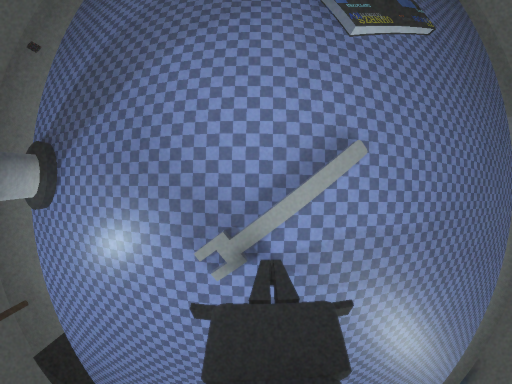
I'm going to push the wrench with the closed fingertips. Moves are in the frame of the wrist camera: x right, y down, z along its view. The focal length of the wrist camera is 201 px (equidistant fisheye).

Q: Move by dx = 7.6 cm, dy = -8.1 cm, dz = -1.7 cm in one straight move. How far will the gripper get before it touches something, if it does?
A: All the way
